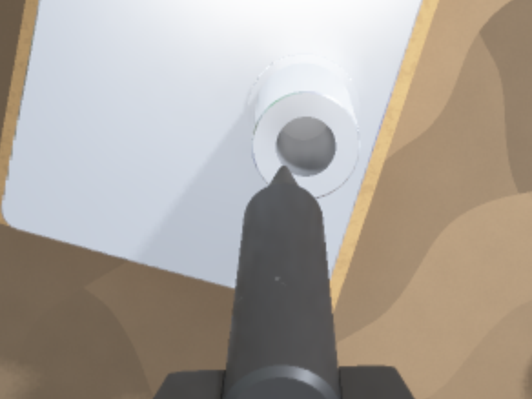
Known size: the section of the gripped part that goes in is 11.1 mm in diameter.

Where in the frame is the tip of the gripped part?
(283, 171)
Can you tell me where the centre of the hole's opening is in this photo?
(305, 146)
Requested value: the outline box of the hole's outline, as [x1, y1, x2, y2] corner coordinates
[276, 116, 335, 176]
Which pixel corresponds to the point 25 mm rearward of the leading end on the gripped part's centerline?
(283, 205)
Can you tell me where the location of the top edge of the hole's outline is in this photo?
(306, 116)
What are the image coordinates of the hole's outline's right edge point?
(336, 147)
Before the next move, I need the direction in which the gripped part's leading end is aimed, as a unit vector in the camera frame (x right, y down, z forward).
[0.02, -0.44, 0.90]
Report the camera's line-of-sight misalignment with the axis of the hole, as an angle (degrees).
13.4
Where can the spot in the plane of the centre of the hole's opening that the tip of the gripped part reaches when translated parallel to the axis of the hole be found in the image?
(283, 158)
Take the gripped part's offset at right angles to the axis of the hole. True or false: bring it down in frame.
False
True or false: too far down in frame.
True
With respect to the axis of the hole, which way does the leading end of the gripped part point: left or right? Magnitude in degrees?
0.0°
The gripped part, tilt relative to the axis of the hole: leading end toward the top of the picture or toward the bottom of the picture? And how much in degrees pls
0.0°
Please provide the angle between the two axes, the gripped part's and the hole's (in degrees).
0.0
